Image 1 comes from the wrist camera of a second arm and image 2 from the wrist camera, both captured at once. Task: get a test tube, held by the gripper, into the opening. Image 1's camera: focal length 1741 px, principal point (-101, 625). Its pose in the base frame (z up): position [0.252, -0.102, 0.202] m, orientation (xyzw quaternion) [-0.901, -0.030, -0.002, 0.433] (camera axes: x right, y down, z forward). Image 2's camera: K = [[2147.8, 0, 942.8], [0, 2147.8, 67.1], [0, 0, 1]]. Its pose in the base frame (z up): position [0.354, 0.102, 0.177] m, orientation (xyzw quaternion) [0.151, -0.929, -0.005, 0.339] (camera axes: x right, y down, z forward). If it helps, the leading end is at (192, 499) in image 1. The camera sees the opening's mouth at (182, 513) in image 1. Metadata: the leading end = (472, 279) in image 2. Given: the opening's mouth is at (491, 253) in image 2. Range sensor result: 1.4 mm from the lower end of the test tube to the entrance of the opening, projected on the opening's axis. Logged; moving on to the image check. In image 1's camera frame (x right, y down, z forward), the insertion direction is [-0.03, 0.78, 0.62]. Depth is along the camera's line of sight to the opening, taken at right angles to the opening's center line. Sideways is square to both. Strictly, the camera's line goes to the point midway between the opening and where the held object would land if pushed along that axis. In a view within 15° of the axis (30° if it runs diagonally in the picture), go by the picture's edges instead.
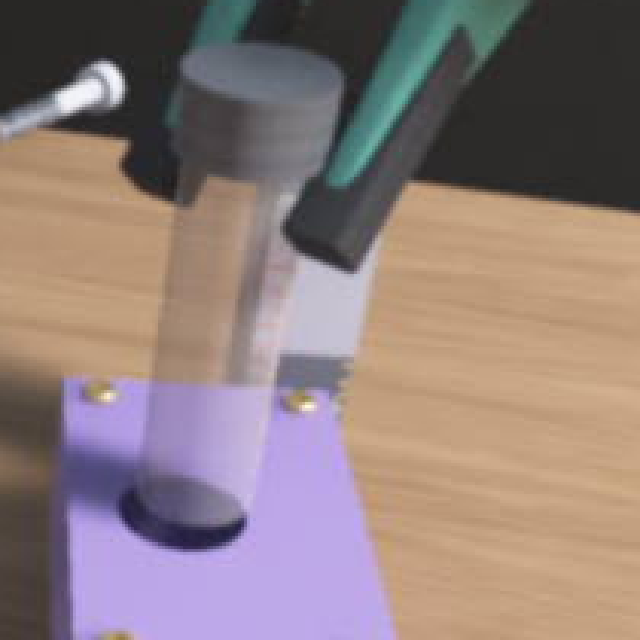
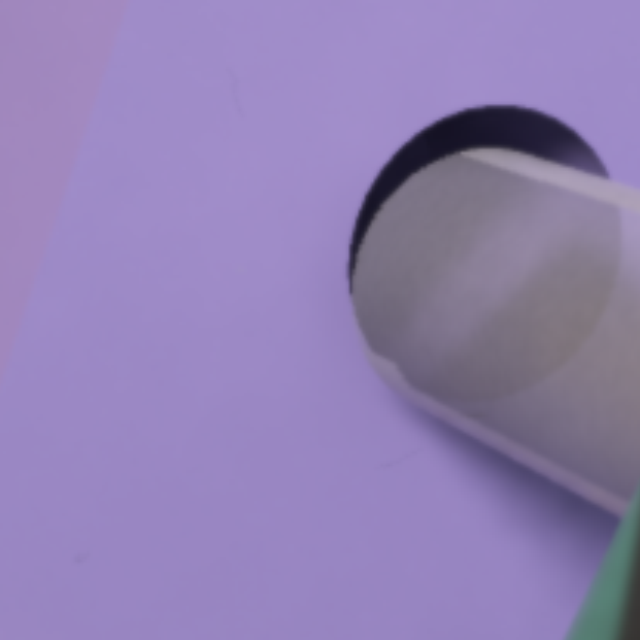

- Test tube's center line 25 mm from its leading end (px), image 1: (217, 348)
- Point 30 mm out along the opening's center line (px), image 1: (211, 330)
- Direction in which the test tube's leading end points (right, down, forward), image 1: [-0.03, 0.78, 0.62]
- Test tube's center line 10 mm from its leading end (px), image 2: (551, 312)
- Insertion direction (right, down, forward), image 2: [-0.63, -0.11, 0.77]
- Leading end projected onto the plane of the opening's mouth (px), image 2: (461, 274)
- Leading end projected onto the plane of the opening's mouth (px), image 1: (191, 507)

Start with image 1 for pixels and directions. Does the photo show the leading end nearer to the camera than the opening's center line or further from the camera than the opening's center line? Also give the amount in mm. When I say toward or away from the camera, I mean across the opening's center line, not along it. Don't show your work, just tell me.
1.9 mm further

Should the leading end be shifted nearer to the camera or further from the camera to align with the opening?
Nearer

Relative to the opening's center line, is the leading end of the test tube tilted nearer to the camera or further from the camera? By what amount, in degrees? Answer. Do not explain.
0°

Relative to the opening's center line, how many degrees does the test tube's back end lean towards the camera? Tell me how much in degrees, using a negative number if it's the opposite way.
0

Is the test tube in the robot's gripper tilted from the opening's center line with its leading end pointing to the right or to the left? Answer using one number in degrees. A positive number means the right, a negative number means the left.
0

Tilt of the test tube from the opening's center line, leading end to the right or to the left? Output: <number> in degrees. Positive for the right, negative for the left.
0

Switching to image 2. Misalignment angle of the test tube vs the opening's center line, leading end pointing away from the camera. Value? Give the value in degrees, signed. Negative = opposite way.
0

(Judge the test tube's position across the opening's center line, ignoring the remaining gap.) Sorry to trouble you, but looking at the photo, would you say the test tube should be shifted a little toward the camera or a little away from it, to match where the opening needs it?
away

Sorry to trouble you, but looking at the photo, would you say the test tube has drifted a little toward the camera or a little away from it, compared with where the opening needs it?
toward
